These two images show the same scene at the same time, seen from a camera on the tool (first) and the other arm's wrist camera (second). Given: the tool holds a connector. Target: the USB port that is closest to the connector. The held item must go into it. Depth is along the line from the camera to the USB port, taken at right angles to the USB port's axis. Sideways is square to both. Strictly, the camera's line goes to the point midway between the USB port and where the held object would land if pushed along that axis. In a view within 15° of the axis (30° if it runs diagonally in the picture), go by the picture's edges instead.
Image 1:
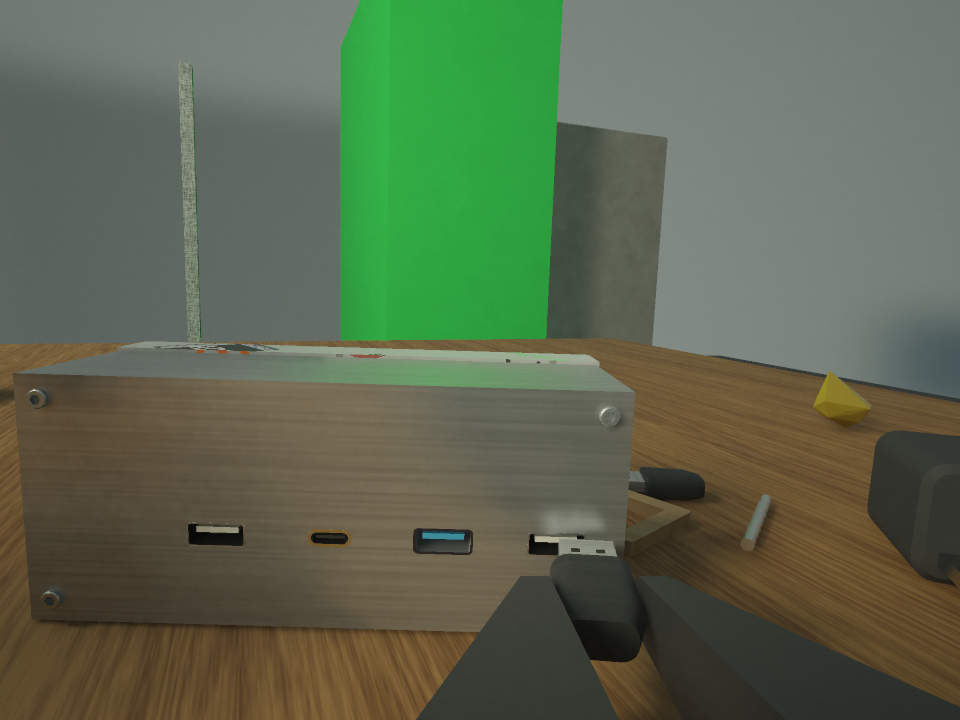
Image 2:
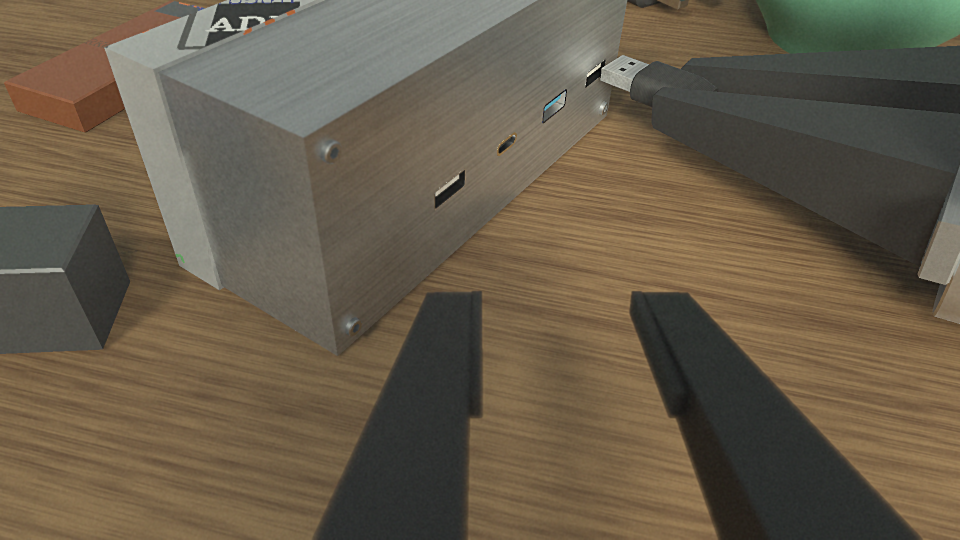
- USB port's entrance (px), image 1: (556, 545)
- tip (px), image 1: (585, 548)
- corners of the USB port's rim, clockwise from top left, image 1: (529, 533), (584, 535), (582, 556), (528, 554)
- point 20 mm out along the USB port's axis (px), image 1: (571, 592)
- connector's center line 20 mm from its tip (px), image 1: (593, 595)
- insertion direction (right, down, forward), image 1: [0.00, -0.13, 0.99]
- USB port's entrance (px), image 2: (595, 73)
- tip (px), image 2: (611, 67)
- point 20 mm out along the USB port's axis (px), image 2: (653, 92)
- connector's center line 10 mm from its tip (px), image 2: (637, 77)
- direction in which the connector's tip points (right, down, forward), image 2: [-0.75, -0.46, 0.48]
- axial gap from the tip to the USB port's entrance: 2.3 mm
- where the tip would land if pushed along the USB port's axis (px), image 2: (604, 65)
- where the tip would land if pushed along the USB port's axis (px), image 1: (583, 544)
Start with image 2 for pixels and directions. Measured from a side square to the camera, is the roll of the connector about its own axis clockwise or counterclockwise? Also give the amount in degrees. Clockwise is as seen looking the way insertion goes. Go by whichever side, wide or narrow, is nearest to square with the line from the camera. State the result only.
counterclockwise, 30 deg
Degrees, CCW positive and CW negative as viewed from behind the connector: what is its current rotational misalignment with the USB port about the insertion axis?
2°
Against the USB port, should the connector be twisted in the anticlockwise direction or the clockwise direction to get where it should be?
clockwise
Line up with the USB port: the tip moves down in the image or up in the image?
down
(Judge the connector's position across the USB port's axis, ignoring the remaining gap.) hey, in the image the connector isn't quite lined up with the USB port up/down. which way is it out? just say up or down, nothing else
up
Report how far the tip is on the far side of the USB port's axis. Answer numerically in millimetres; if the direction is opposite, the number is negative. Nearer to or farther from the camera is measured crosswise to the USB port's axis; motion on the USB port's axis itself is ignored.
5.3
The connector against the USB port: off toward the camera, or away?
away
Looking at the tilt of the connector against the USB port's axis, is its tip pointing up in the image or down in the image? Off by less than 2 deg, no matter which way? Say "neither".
up
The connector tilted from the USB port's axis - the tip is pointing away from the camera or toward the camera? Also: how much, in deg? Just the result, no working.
away, 7 deg
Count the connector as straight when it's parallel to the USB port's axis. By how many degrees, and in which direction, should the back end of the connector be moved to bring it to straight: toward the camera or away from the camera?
7°, away from the camera
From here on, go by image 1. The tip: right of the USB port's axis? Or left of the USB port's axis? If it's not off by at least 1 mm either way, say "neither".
right
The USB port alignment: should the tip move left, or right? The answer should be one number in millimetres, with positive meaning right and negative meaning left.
-5.9
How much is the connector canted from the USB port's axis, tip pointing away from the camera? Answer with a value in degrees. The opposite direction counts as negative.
3
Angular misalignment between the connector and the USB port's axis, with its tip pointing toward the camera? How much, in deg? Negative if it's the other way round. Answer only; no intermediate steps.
-3
